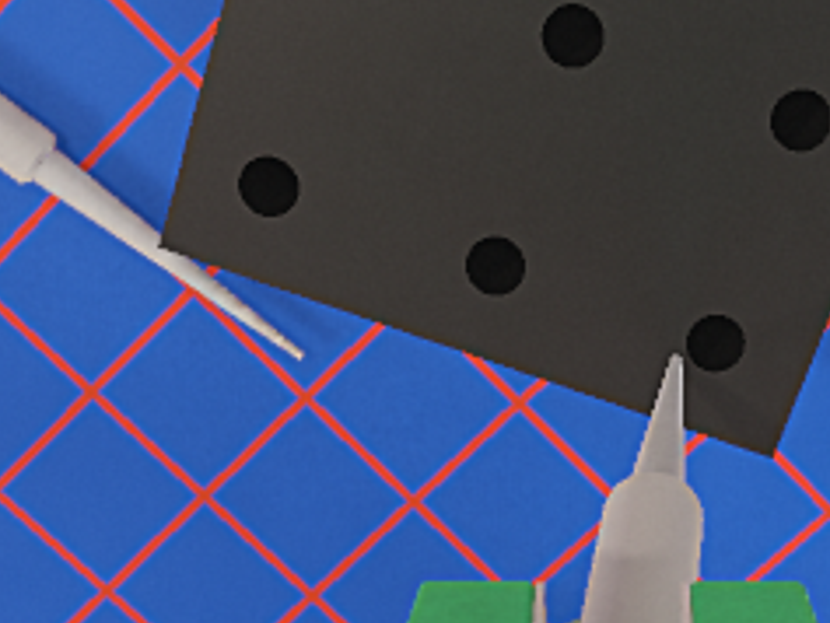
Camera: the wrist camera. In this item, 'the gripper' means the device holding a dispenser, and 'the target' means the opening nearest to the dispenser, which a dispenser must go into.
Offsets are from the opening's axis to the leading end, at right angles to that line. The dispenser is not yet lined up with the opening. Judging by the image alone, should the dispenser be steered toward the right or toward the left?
Toward the right

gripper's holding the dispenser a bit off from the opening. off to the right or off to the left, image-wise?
to the left

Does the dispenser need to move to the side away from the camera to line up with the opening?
No

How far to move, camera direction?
1 mm toward the camera.

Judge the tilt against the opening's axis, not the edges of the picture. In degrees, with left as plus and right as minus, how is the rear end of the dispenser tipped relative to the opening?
+4°

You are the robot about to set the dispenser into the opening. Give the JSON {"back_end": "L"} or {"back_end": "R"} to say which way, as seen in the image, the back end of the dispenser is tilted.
{"back_end": "L"}
